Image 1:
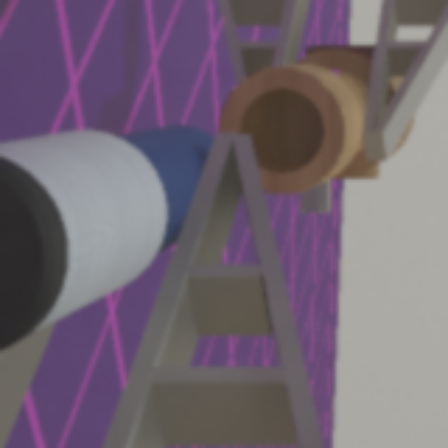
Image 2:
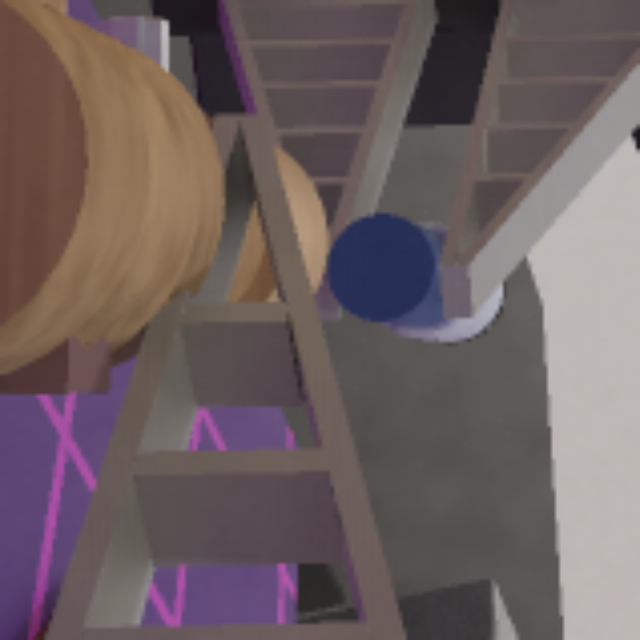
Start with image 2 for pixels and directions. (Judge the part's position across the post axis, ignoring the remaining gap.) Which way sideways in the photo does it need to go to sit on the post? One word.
right
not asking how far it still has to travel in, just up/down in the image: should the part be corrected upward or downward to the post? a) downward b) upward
b
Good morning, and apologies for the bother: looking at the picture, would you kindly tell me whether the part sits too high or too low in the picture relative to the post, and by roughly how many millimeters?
Too low, by 1.4 mm
